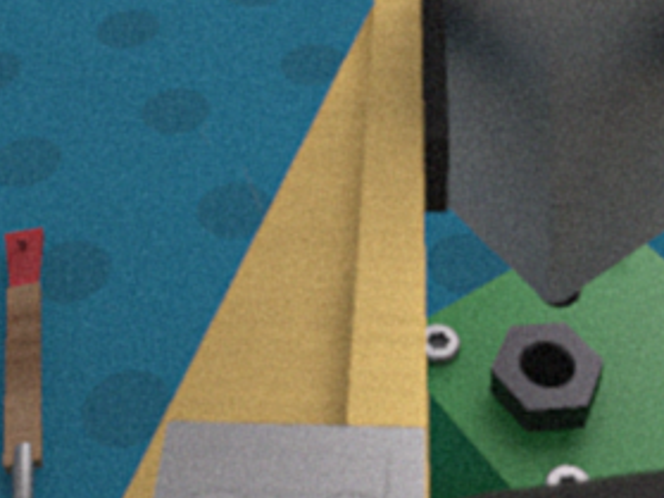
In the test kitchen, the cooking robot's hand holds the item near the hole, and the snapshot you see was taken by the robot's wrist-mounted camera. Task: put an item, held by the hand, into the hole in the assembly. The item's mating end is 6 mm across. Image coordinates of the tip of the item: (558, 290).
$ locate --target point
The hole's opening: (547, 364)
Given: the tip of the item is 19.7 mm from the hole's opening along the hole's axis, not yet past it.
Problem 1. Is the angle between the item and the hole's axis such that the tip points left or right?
right

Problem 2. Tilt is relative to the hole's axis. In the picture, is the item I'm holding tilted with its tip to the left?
No

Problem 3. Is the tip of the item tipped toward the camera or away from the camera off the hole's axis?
away

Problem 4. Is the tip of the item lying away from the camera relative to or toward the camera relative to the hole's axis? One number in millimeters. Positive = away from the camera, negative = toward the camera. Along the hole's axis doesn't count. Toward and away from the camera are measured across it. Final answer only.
-4.0

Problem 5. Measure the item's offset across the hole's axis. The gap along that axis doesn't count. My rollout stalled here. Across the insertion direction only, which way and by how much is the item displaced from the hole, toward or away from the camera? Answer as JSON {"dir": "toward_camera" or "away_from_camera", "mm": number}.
{"dir": "toward_camera", "mm": 4.0}

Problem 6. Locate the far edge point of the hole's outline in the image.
(549, 343)

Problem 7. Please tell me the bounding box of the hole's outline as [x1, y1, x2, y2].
[522, 343, 572, 385]

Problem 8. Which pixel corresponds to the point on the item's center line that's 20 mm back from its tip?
(559, 183)

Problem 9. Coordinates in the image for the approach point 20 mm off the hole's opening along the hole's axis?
(556, 264)

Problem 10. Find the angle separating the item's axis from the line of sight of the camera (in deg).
38°

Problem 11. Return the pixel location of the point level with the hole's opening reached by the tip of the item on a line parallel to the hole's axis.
(549, 389)

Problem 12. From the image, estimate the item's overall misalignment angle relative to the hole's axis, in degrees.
5°
